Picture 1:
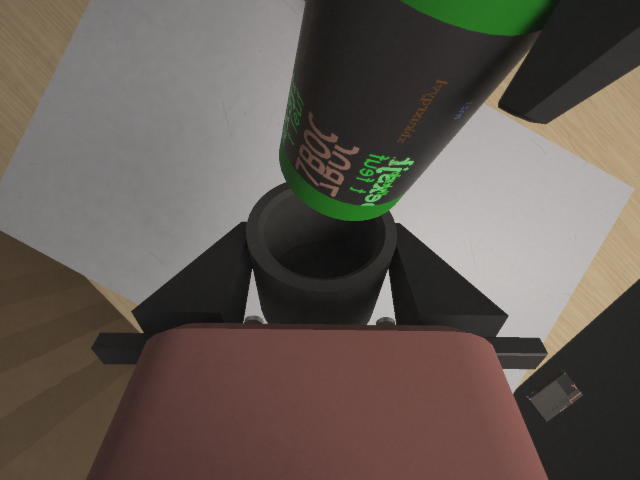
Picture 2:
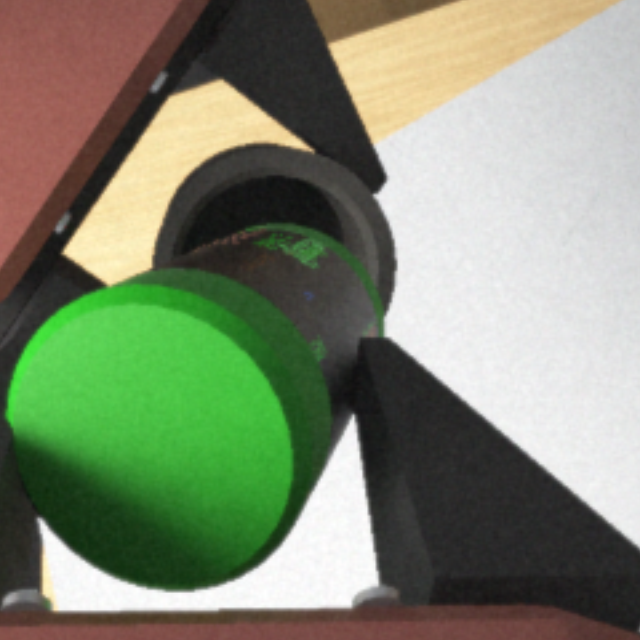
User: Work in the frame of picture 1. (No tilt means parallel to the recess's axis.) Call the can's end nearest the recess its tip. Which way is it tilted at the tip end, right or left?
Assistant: left
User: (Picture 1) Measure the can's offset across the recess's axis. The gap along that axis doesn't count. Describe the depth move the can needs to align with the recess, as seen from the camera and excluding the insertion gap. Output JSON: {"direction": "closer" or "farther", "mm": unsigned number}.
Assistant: {"direction": "closer", "mm": 4.1}
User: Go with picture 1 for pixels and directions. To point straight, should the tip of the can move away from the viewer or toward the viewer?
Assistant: toward
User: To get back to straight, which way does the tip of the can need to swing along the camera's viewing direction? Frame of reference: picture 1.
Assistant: Toward the camera
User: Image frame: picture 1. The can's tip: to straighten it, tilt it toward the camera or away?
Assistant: Toward, by 13.9°.
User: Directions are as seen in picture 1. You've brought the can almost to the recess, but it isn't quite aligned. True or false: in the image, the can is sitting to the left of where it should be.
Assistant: False
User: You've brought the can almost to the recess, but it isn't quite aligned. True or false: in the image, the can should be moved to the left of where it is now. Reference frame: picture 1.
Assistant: True
